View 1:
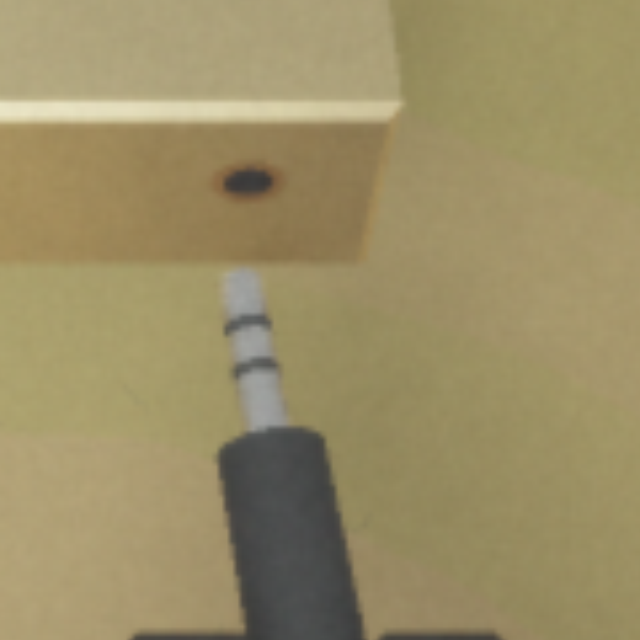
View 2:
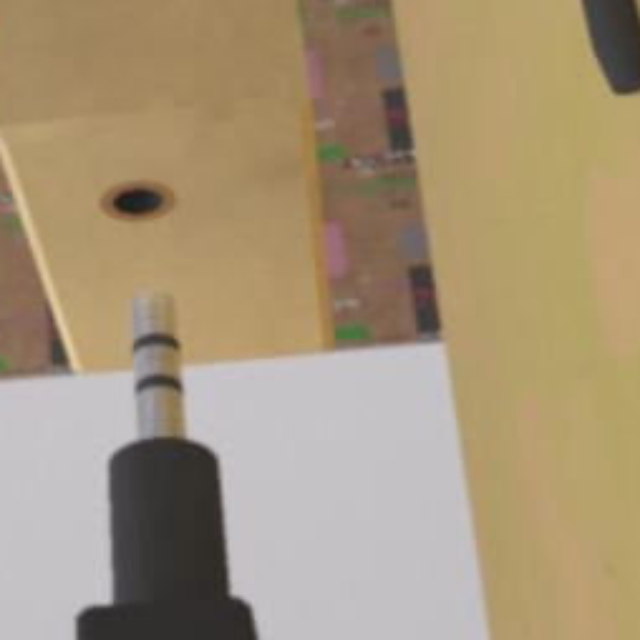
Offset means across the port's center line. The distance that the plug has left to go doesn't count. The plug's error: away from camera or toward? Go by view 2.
Away from the camera.
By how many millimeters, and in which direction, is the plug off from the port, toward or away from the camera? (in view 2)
1.1 mm away from the camera
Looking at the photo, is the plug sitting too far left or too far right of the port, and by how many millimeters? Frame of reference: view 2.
Too far right, 0.6 mm
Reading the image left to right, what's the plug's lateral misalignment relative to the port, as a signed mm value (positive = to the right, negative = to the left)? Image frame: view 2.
+0.6 mm
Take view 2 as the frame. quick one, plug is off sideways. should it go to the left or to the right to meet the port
to the left
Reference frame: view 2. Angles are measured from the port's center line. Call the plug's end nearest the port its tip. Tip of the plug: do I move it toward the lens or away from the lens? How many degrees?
Toward the lens, 6.7°
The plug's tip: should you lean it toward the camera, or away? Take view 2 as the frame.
toward
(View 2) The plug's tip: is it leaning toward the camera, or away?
away
